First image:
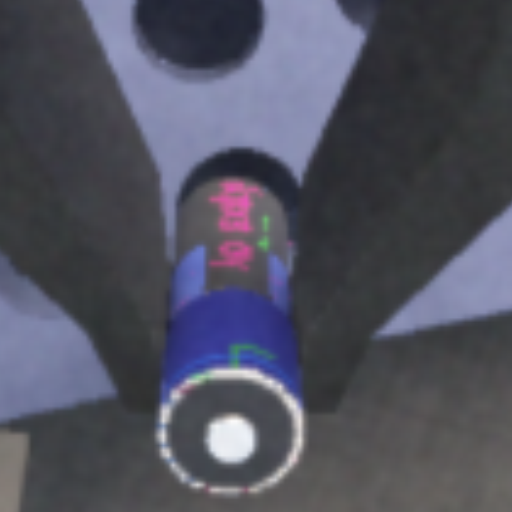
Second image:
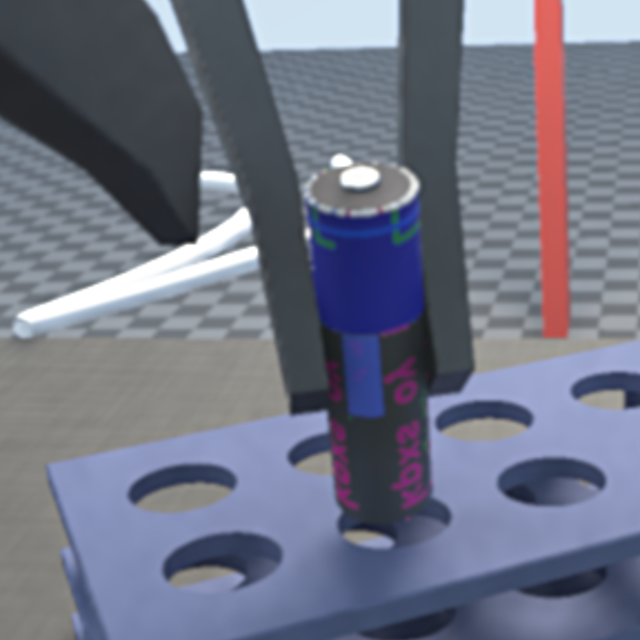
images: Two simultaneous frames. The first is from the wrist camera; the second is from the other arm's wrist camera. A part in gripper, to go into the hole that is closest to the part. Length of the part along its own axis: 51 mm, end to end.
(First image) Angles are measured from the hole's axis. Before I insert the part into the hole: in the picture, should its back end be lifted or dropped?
Lifted
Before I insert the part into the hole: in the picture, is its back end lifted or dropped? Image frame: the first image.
Dropped
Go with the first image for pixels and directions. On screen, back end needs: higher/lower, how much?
Higher, 12°
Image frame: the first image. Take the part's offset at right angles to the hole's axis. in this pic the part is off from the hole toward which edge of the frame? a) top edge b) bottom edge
b
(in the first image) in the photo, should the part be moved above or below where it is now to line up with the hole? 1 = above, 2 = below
1
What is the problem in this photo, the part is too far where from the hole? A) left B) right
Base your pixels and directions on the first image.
A
